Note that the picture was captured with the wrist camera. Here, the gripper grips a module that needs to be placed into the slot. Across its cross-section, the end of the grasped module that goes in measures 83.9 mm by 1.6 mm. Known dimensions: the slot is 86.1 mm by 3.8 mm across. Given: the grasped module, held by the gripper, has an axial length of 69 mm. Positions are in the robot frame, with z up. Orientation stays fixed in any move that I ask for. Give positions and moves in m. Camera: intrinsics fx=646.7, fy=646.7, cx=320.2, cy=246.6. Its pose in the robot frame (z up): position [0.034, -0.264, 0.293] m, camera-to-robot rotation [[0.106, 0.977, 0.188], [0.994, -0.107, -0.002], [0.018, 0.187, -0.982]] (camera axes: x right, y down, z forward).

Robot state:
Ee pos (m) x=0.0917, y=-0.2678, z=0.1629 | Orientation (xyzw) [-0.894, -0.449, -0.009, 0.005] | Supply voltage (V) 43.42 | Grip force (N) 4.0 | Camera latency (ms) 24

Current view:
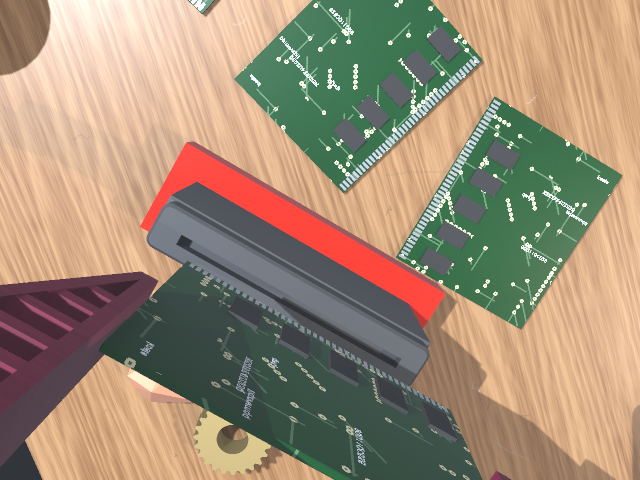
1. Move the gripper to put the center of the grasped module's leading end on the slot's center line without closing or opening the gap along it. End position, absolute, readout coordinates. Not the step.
x=0.0922, y=-0.2771, z=0.1629

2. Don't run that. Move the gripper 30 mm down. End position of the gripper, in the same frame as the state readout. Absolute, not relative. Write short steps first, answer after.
Now at x=0.0917, y=-0.2678, z=0.1629
Move by x=0.0000, y=0.0000, z=-0.0300
x: 0.0917 + 0.0000 = 0.0917
y: -0.2678 + 0.0000 = -0.2678
z: 0.1629 - 0.0300 = 0.1329
Answer: x=0.0917, y=-0.2678, z=0.1329
